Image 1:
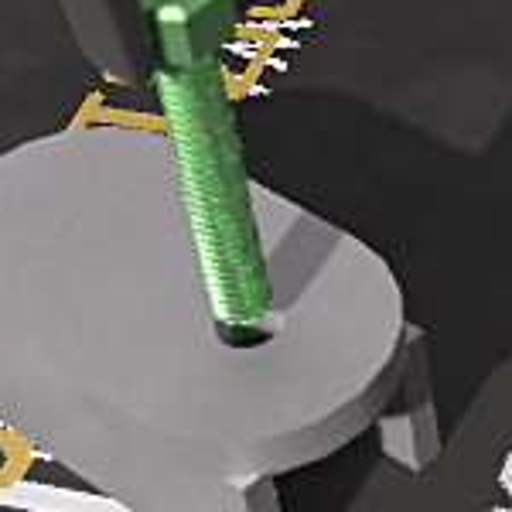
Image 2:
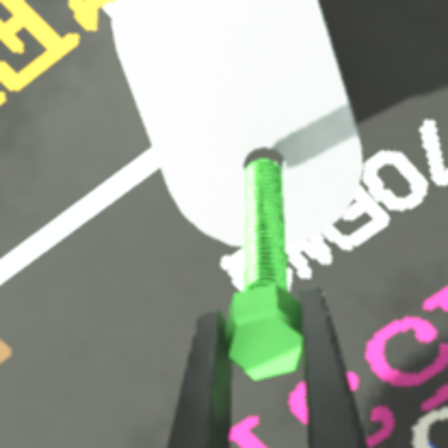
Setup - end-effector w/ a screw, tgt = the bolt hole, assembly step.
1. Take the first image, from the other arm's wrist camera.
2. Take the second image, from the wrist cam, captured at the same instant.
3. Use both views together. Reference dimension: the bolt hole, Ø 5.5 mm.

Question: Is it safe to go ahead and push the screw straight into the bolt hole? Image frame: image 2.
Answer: Yes. It's lined up and straight, so slide it straight in.
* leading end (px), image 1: (243, 304)
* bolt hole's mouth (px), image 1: (248, 324)
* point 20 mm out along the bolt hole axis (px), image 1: (205, 140)
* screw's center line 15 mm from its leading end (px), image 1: (211, 166)
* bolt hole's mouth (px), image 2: (264, 165)
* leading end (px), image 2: (264, 175)
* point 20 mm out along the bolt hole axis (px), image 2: (265, 258)
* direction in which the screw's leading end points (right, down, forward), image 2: [0.00, -0.33, 0.94]
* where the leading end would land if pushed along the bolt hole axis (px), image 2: (263, 165)
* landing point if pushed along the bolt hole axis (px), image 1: (248, 324)
